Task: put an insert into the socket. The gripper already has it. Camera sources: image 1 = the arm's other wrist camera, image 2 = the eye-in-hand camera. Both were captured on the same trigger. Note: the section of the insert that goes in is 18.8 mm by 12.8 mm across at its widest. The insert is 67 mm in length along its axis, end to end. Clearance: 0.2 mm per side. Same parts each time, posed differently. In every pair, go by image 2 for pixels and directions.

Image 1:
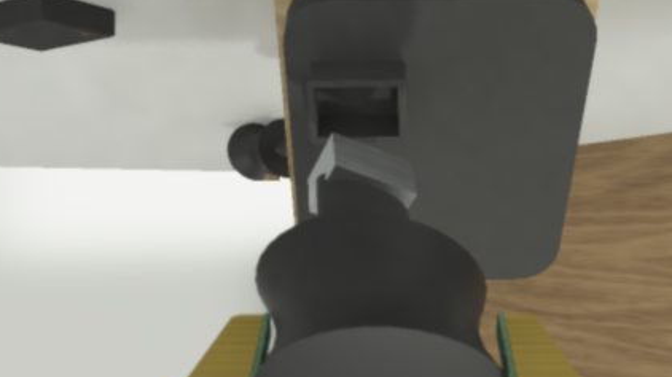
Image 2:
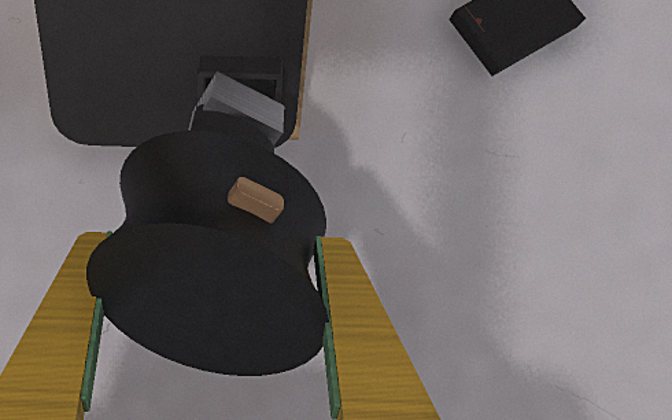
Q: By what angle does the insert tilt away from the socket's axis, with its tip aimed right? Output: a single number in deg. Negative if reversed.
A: 4
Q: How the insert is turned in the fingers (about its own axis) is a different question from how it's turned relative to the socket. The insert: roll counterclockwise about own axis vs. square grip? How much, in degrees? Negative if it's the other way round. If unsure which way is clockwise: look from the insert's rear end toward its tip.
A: -27
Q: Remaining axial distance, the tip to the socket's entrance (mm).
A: 13.5 mm

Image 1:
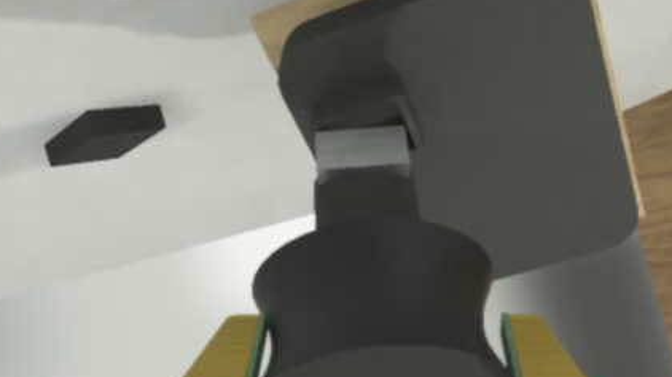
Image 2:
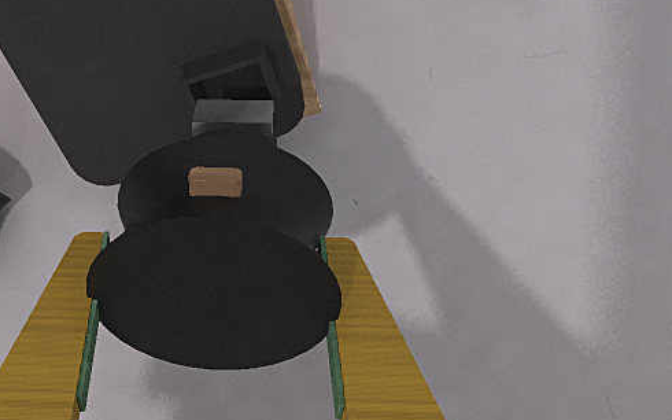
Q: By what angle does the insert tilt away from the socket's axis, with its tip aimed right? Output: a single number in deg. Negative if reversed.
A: 4
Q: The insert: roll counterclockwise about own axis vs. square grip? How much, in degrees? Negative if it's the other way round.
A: 2
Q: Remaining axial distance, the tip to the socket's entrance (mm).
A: 9.1 mm

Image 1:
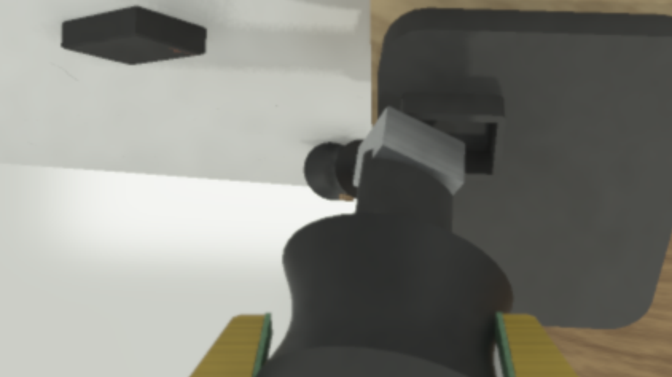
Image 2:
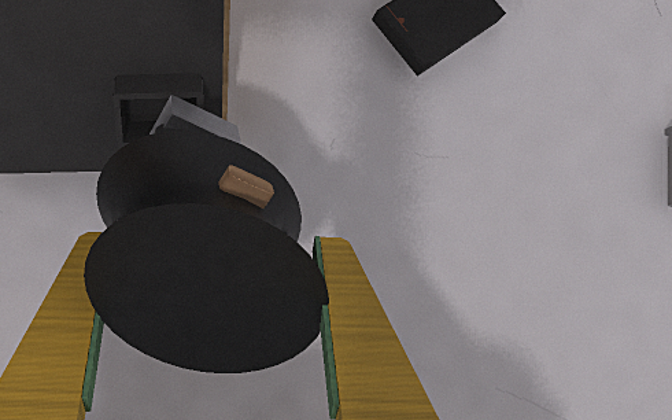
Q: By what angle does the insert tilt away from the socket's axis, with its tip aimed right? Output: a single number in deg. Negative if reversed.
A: -1
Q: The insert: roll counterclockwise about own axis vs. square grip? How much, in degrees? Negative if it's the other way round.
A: -28
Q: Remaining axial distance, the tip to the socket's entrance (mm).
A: 1.7 mm

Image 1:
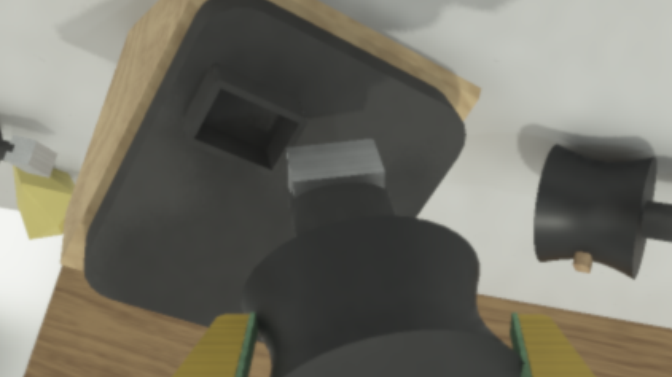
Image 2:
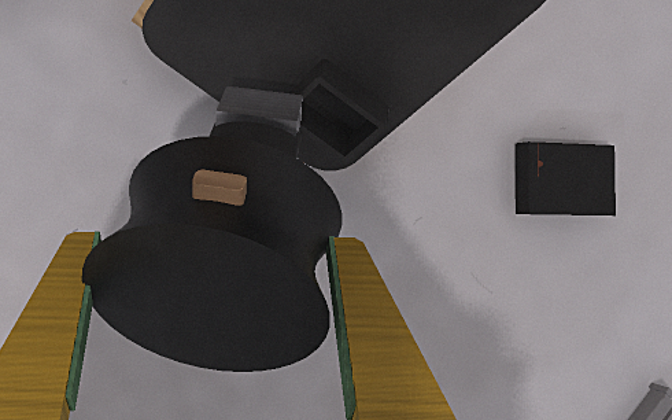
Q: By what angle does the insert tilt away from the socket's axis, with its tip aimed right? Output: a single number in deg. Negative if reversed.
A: -2
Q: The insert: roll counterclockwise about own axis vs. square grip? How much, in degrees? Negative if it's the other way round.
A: -1
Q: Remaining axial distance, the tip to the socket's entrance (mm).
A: 9.3 mm

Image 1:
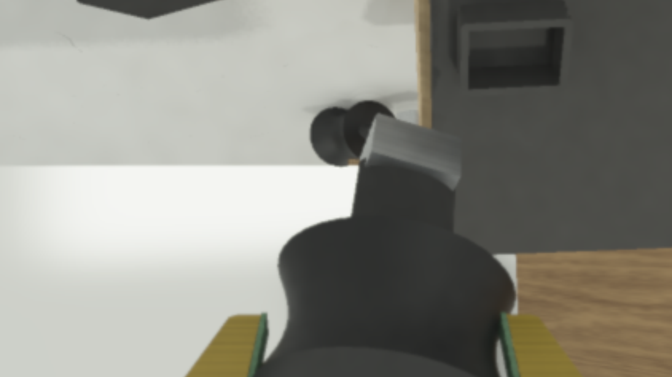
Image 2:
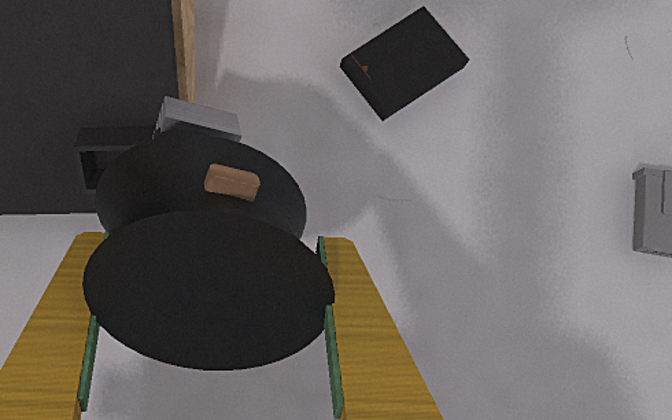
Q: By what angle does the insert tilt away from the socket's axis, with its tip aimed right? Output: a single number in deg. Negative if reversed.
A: -4
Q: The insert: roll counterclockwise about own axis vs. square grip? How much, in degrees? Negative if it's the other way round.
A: -17
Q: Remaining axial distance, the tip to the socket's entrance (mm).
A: 5.0 mm
